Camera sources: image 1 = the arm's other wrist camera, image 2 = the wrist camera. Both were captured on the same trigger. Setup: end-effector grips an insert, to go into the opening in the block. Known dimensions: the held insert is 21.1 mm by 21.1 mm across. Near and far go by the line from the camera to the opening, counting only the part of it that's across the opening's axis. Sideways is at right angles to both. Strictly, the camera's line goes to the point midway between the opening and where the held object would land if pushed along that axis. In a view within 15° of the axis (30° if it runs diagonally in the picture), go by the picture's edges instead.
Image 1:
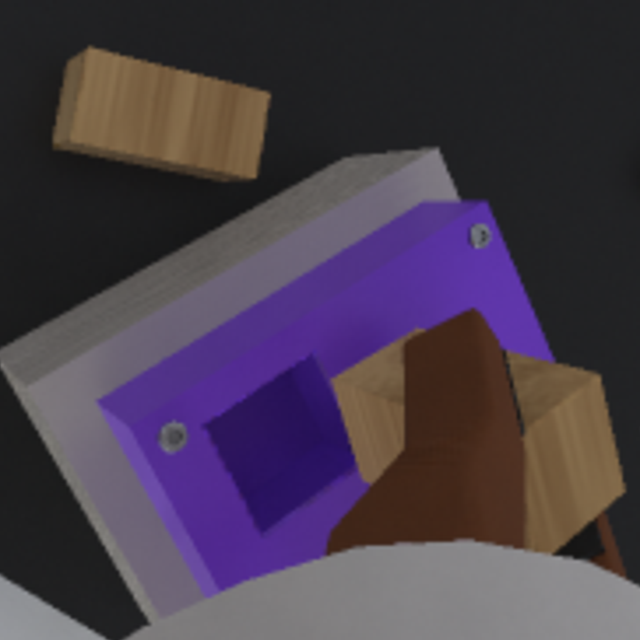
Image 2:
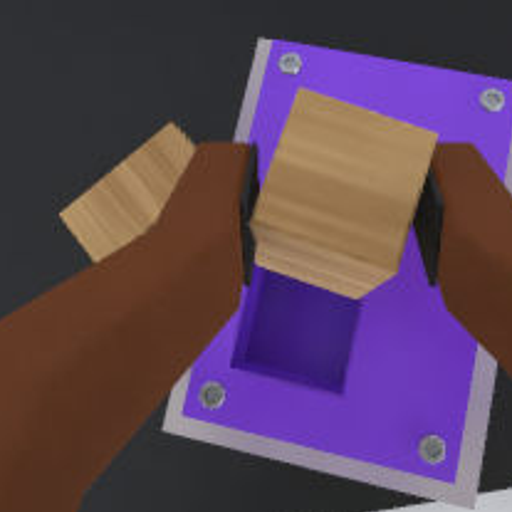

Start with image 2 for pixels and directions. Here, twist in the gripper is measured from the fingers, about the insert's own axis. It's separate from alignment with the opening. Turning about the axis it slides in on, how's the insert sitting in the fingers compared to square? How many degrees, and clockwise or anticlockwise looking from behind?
19 degrees clockwise
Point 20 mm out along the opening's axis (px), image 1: (339, 470)
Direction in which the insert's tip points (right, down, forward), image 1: [-0.60, -0.06, 0.80]

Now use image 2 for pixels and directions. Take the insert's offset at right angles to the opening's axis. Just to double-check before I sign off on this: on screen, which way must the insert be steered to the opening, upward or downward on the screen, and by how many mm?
Downward, 17.9 mm

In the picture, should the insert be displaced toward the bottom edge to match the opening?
Yes
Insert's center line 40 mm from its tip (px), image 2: (343, 183)

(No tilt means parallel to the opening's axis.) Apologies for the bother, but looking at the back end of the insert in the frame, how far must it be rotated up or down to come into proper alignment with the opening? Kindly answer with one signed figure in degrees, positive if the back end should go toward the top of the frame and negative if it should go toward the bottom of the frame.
-4°

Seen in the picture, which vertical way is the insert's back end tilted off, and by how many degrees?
Up, 4°
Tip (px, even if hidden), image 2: (322, 233)
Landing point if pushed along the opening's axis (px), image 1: (371, 395)

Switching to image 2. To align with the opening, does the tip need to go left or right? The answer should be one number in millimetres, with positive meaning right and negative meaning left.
-5.8

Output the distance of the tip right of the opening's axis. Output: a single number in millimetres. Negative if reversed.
5.8
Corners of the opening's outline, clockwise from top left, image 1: (205, 425), (314, 354), (365, 459), (263, 535)

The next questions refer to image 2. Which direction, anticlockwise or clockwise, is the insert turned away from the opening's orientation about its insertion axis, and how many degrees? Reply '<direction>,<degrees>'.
clockwise,6
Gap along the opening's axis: 6.4 mm
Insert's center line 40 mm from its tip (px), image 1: (551, 461)
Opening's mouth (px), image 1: (289, 443)
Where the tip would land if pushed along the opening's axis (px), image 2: (324, 236)
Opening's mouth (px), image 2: (297, 322)

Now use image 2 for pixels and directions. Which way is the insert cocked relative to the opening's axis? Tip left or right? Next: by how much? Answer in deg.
Left, 8°

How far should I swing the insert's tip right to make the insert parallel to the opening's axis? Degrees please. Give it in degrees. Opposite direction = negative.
8
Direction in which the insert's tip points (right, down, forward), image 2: [-0.06, 0.27, 0.96]
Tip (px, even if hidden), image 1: (388, 401)

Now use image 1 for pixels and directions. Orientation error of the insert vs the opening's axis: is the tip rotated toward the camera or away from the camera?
Toward

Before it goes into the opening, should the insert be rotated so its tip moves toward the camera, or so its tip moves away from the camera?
It should be rotated so its tip moves away from the camera.
